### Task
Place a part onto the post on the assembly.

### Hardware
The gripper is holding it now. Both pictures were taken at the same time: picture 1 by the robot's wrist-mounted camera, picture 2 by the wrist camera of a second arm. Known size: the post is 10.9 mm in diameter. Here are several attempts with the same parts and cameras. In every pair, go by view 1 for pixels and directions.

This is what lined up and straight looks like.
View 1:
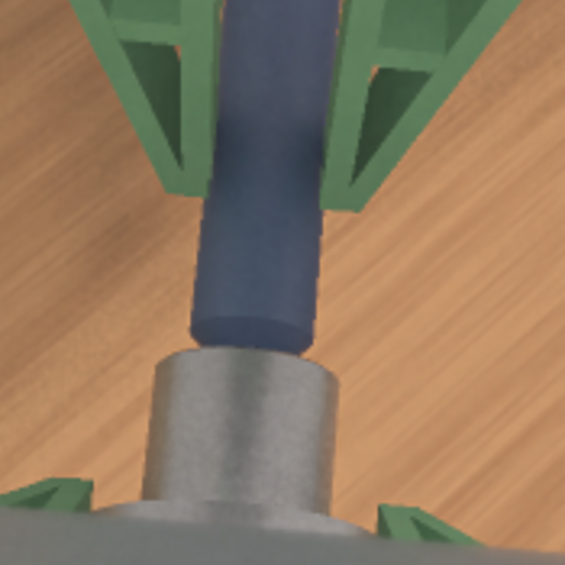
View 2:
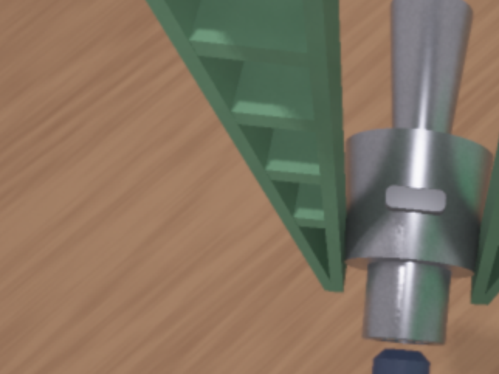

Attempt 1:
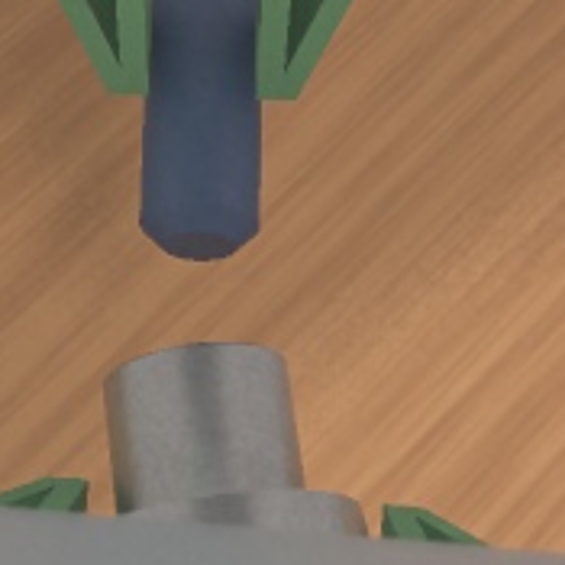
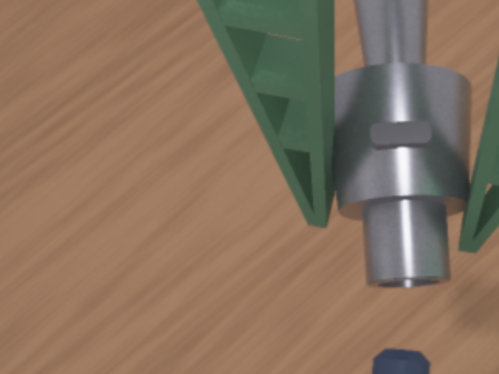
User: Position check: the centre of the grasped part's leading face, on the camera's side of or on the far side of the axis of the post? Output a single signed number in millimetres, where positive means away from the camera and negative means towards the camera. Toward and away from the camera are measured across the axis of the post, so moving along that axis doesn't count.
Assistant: -2
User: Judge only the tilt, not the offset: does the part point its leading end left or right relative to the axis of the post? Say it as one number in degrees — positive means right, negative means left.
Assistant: -8.4
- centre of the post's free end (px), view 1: [199, 246]
